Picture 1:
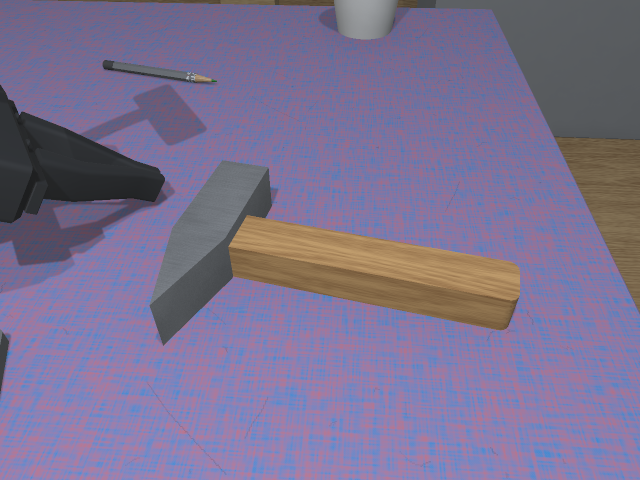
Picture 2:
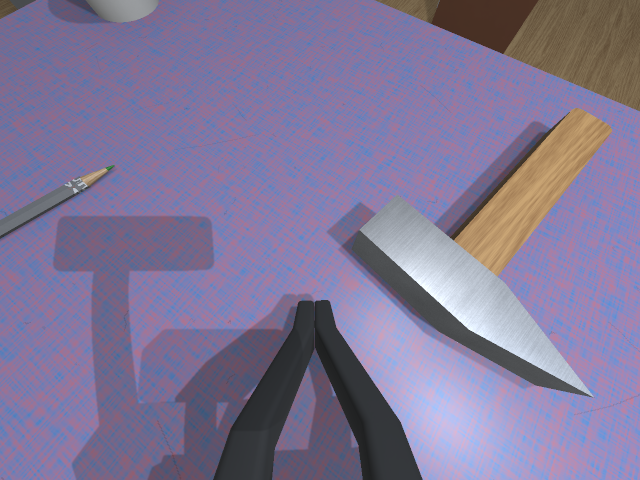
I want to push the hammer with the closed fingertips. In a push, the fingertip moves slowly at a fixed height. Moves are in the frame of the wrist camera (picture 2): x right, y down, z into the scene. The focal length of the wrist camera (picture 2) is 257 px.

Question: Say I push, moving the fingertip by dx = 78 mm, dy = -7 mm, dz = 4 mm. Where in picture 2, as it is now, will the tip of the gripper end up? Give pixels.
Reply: (453, 297)

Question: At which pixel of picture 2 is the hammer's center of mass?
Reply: (446, 274)

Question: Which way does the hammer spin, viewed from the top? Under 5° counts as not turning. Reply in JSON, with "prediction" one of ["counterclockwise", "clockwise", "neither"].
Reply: {"prediction": "counterclockwise"}

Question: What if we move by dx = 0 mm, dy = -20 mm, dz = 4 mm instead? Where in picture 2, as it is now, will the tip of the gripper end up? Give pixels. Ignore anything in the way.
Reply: (314, 276)

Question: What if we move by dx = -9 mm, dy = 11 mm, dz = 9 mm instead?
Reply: (299, 327)
